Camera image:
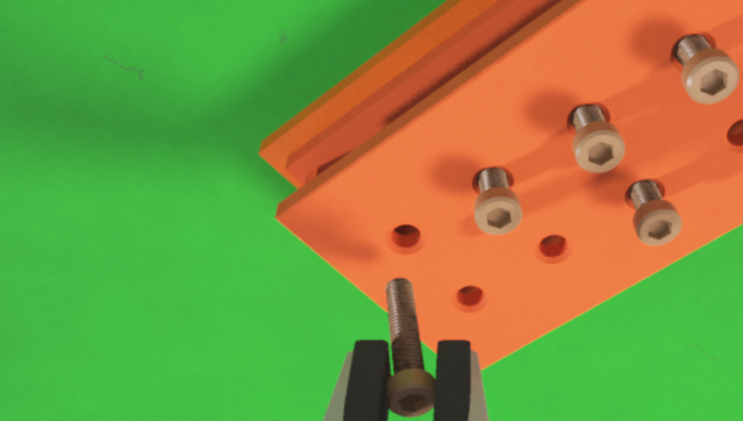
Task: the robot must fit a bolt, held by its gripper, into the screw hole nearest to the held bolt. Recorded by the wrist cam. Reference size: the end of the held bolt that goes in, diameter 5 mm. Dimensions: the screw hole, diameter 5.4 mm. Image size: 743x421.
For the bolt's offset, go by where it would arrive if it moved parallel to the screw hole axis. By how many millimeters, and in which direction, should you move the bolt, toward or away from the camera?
4.6 mm toward the camera
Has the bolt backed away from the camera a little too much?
Yes
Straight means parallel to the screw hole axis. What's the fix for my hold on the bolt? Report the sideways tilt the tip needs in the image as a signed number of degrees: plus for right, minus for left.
4.6°
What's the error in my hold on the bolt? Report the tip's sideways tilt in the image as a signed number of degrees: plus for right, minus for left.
-4.6°
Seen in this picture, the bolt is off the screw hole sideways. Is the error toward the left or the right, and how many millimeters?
Toward the left, 1.3 mm
